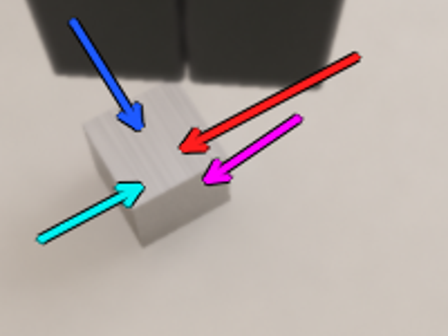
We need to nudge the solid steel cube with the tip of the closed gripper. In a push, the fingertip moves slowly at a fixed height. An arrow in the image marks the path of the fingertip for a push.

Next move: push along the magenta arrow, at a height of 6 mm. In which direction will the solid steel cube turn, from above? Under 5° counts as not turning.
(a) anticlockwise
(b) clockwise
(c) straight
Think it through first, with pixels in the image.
The push goes from [297, 118] to [207, 180].
In the image, it goes mostly left.
The center of mass is at [158, 163]. Projected to the push's height, it's at [161, 175].
The push's line passes below the center of mass.
Pushing left, below the center of mass, turns it clockwise.
Answer: b
